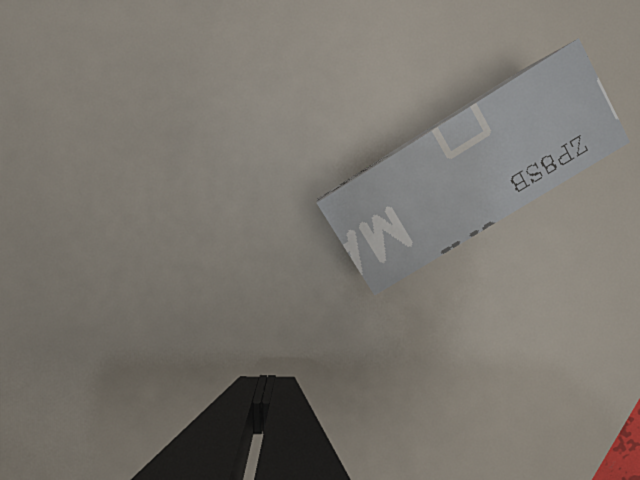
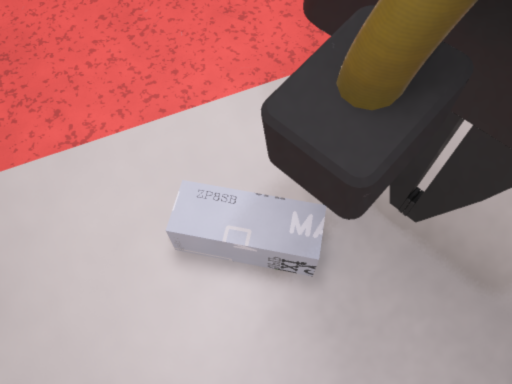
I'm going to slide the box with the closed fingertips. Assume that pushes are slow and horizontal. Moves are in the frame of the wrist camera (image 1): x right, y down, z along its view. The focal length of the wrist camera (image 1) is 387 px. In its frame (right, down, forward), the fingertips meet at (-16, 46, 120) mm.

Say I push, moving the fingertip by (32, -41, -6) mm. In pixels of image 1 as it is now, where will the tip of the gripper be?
(373, 256)

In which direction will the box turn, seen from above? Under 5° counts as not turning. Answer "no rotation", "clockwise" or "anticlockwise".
no rotation

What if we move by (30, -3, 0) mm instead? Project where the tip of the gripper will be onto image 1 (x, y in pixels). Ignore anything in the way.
(363, 379)

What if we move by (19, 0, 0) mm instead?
(330, 389)
